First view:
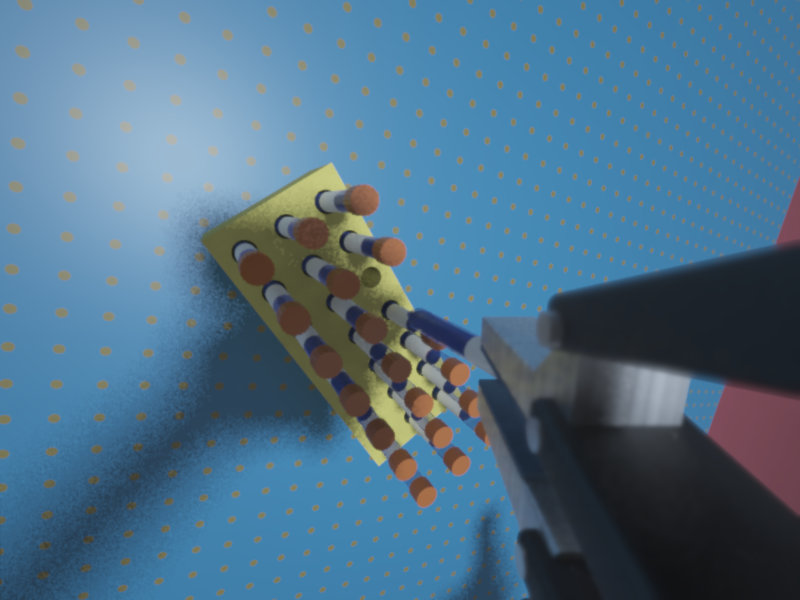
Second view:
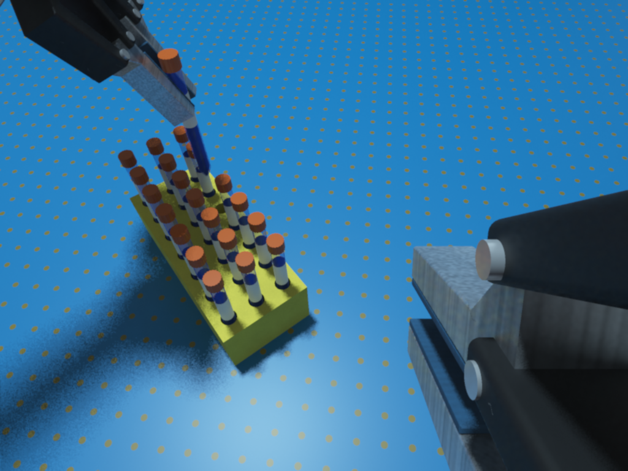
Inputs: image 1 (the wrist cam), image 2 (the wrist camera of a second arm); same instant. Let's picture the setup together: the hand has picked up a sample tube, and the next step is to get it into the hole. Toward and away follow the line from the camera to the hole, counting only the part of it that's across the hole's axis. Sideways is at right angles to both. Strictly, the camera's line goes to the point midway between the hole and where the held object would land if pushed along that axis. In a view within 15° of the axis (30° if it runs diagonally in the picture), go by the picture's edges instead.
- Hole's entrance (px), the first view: (371, 277)
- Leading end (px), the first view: (409, 313)
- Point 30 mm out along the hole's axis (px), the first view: (397, 289)
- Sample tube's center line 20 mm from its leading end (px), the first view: (435, 327)
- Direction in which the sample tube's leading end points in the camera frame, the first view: [-0.43, -0.23, 0.87]
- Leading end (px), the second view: (207, 175)
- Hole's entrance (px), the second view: (221, 208)
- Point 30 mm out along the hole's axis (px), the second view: (213, 180)
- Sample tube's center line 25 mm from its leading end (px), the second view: (197, 146)
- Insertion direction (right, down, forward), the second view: [0.02, 0.60, 0.80]
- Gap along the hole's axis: 43 mm
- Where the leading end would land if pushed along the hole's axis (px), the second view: (220, 215)
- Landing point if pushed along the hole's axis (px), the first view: (369, 292)
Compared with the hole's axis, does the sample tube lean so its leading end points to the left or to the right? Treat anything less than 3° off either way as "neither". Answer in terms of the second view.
neither
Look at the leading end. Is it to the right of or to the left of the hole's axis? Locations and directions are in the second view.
Left
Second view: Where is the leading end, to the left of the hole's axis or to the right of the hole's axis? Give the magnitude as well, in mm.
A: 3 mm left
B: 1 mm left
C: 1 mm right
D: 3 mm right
A
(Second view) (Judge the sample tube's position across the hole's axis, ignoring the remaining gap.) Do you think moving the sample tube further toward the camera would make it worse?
Yes
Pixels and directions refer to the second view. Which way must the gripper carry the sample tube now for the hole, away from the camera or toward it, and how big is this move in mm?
Away from the camera, 7 mm.
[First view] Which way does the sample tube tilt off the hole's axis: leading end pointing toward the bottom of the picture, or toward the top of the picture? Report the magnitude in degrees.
0°
